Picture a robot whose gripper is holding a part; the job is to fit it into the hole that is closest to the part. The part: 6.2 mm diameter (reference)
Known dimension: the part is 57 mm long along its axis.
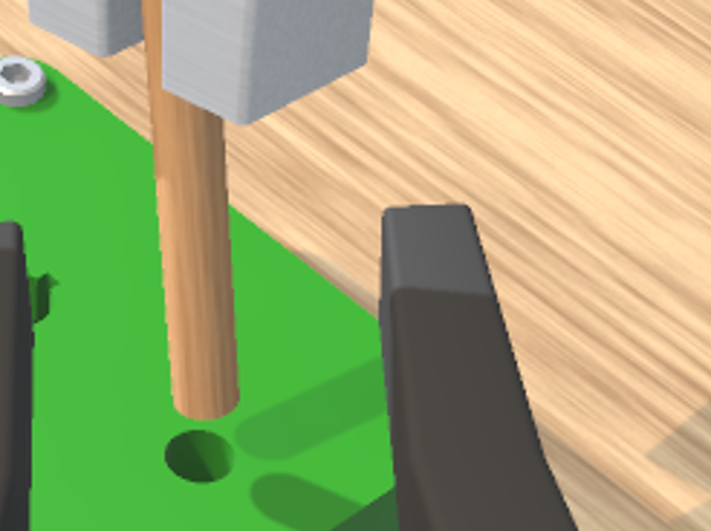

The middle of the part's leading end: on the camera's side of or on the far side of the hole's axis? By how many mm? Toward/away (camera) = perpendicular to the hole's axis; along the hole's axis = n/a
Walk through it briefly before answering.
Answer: Tip at (206, 399), hole at (200, 456)
Gap along the axis ≈ 8.0 mm
Pushed straight in, it lands at (199, 456)
Its miss has a component of 0.6 px towards the camera
Scale that way ≈ 7.79 px/mm
Offset = 0.6 / 7.79 = 0.1 mm
Final answer: camera's side, 0.1 mm
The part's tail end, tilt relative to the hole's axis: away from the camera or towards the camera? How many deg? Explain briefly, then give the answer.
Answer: If it were straight, the part would be seen about 44° from end-on
It's seen about 51° from end-on
Its tail end leans 51 - 44 = 7° away from the camera, so its tip points towards the camera
Final answer: away, 7 degrees
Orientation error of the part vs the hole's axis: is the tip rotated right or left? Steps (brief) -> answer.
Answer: Tip at (206, 399)
30 mm back along its center line: (187, 126)
If it were straight, that would be at (234, 154)
The difference has a component of 49.7 px left
At about 11.85 px/mm, that's 49.7 / 11.85 = 4.2 mm
Its tail end leans asin(4.2 / 30) = 8° that way, so its tip points right
Final answer: right
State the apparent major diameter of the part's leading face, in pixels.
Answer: 66 px
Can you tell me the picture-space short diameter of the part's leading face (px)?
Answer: 42 px
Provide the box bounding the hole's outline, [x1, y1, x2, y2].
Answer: [164, 430, 235, 483]
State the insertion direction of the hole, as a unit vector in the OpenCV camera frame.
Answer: [-0.08, 0.66, 0.75]
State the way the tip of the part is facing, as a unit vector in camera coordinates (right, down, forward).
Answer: [0.06, 0.75, 0.66]
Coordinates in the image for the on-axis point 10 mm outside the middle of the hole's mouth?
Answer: (208, 383)
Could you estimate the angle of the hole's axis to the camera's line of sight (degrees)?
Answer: 42 degrees
